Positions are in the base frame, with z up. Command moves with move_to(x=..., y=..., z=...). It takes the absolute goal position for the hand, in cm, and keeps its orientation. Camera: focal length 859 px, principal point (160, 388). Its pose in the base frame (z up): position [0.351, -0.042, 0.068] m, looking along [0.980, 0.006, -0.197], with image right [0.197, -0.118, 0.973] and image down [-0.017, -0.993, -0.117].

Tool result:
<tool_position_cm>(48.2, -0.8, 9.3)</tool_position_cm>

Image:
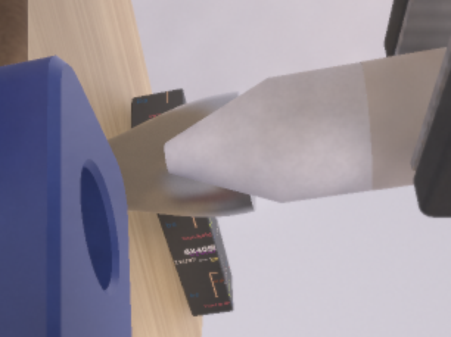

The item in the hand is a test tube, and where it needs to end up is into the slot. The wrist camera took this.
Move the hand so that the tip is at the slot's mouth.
move_to(x=49.2, y=-1.5, z=7.9)

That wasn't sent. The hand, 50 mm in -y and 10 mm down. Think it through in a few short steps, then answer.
Now at (48.2, -0.8, 9.3)
Move by (0.0, -5.0, -1.0)
x: 48.2 + 0.0 = 48.2
y: -0.8 - 5.0 = -5.8
z: 9.3 - 1.0 = 8.3
Final answer: move_to(x=48.2, y=-5.8, z=8.3)
